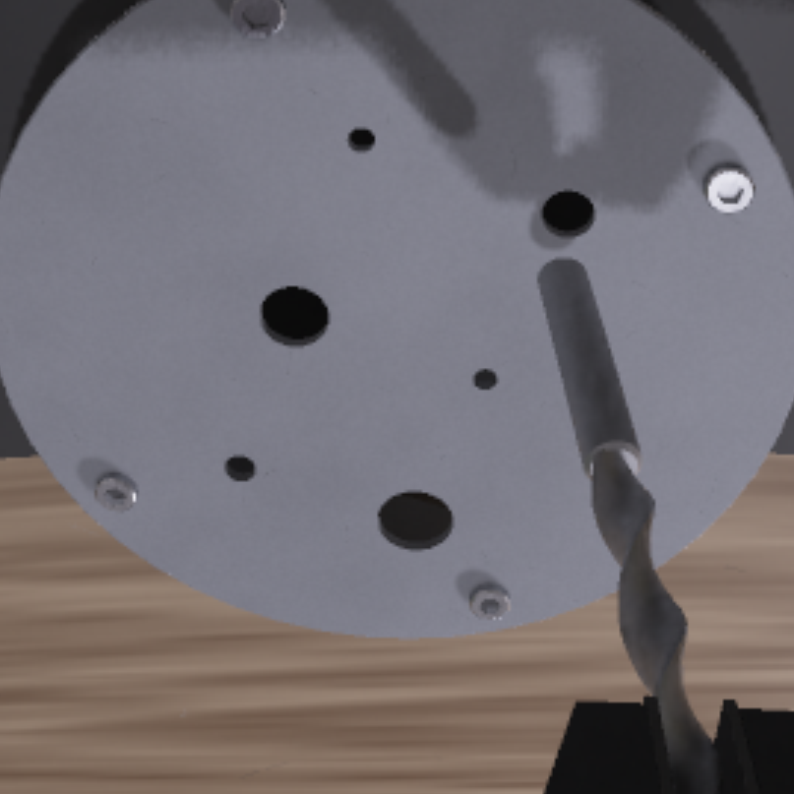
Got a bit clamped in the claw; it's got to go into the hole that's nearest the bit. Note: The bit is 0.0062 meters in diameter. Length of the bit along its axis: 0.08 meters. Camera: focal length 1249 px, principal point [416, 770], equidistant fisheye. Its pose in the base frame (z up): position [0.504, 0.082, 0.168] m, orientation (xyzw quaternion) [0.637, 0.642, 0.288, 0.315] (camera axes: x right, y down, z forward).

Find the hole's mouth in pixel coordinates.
[568, 214]
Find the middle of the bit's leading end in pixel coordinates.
[561, 275]
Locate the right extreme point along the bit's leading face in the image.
[581, 272]
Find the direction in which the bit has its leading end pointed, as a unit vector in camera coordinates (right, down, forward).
[-0.07, -0.82, 0.56]
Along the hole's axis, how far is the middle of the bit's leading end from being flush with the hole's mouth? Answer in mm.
9.4 mm
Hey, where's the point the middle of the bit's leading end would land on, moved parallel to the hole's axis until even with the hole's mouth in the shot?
[557, 242]
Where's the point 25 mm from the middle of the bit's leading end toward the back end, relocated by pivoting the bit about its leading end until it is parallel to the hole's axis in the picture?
[574, 384]
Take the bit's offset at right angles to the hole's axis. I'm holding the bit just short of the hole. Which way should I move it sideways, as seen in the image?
Right.
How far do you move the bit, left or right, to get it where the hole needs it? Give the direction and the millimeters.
1.8 mm right
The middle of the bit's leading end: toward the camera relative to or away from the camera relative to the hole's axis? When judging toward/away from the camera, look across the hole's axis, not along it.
away
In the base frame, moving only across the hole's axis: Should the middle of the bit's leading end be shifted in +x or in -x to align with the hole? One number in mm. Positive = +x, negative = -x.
-4.1
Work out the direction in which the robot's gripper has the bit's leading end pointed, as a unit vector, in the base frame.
[-0.09, -0.10, -0.99]
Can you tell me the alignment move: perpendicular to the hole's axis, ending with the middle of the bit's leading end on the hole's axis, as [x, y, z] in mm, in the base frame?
[-4.1, 1.1, 0.0]
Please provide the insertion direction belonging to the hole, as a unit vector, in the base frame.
[0.00, 0.00, -1.00]
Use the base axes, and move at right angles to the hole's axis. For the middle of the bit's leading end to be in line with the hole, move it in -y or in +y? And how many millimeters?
1.1 mm +y
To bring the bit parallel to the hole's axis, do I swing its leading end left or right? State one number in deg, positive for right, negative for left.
+4.9
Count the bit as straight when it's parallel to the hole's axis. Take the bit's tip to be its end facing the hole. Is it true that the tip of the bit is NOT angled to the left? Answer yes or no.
no
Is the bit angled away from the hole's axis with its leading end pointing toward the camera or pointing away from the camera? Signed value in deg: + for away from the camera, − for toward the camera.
-6.1
